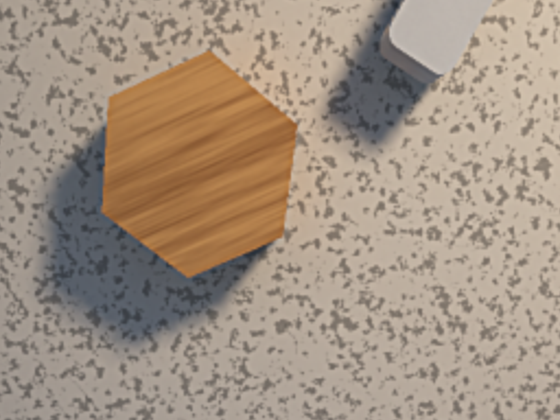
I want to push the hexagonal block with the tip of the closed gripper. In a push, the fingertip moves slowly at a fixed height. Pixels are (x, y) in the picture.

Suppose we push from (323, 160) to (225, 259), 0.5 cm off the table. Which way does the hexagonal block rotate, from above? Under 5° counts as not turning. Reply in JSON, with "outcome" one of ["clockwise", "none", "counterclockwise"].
{"outcome": "clockwise"}
